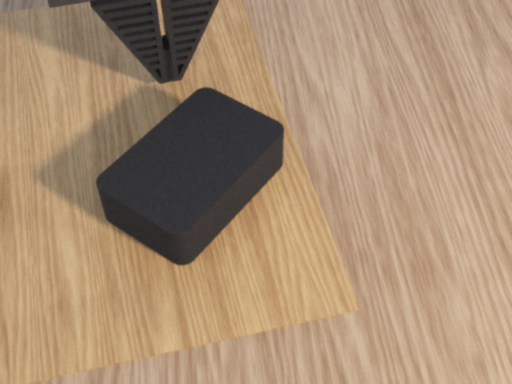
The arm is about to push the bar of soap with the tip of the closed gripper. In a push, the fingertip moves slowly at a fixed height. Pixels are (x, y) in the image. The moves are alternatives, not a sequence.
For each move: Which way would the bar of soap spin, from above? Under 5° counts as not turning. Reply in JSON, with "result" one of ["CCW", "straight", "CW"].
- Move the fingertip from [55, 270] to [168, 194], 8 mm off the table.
{"result": "straight"}
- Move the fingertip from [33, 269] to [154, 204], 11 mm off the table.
{"result": "straight"}
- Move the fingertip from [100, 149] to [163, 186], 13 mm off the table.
{"result": "CCW"}
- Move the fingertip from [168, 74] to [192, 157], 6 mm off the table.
{"result": "CW"}
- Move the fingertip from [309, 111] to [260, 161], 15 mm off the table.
{"result": "CW"}
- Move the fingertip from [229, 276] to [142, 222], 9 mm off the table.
{"result": "CW"}
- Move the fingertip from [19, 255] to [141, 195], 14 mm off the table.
{"result": "straight"}
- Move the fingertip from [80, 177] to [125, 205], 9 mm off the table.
{"result": "CCW"}
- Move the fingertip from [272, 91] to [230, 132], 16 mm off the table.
{"result": "straight"}
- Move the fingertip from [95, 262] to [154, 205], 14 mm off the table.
{"result": "straight"}
